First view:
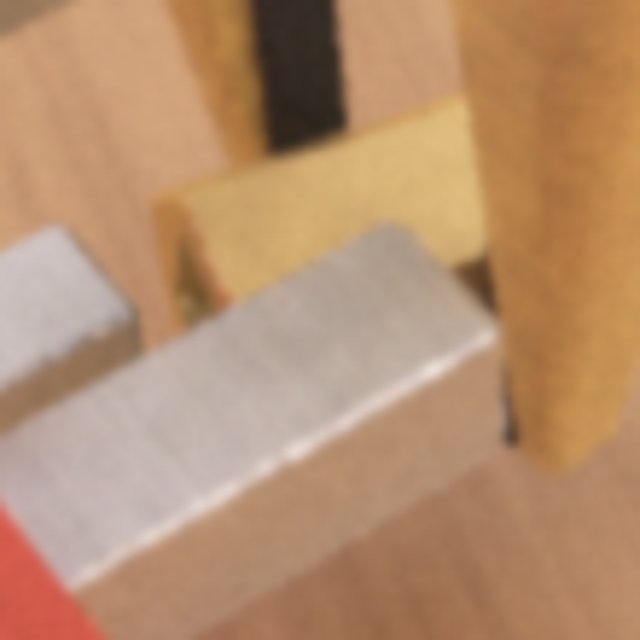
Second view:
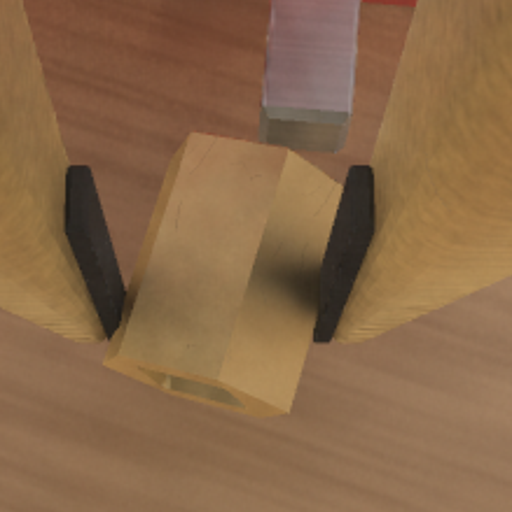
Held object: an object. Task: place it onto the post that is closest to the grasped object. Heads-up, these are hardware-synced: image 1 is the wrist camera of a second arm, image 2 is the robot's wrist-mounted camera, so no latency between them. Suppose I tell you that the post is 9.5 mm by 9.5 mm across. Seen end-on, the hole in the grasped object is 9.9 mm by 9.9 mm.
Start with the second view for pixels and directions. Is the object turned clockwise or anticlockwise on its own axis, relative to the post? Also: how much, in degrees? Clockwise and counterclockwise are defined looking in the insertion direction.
anticlockwise, 15°
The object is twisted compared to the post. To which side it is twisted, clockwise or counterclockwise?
Counterclockwise
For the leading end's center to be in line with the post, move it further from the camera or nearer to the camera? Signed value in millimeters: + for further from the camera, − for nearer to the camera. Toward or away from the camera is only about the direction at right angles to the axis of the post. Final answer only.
-1.3
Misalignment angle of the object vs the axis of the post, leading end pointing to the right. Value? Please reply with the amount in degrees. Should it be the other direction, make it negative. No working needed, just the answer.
12
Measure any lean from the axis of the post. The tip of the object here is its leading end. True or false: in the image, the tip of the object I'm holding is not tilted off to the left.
True
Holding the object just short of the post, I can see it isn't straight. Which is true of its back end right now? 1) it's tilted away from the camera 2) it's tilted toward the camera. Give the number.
1
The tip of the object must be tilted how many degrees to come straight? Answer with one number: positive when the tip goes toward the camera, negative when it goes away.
-2°
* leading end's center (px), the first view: (204, 331)
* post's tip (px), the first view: (112, 307)
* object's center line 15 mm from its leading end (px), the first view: (422, 257)
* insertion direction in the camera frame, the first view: [-0.79, 0.41, -0.45]
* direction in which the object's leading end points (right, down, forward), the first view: [-0.90, 0.27, -0.35]
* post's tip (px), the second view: (302, 136)
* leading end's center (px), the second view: (260, 173)
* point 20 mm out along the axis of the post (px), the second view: (288, 317)
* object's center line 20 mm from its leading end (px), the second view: (205, 349)
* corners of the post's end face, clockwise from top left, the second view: (267, 117), (344, 124), (336, 153), (264, 147)
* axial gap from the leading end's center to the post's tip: 4.1 mm
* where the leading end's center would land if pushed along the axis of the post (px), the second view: (263, 138)
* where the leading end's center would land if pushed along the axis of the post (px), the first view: (149, 362)
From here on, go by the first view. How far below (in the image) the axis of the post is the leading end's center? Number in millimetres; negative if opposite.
4.2
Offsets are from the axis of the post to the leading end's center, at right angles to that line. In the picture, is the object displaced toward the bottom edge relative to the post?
Yes
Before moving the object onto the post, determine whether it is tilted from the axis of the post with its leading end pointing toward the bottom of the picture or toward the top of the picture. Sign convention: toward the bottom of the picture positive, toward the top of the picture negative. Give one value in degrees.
-10
